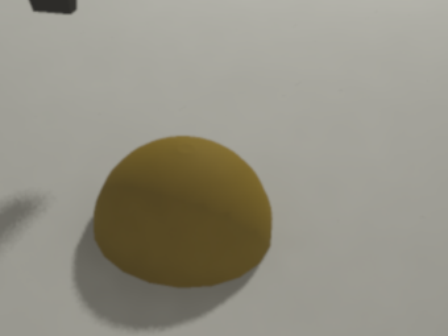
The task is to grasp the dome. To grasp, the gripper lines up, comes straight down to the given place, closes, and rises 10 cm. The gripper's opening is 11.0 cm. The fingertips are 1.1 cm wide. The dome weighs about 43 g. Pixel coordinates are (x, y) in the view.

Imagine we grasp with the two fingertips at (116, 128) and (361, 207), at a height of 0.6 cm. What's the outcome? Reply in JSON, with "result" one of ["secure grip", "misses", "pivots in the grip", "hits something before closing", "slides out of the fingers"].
{"result": "misses"}
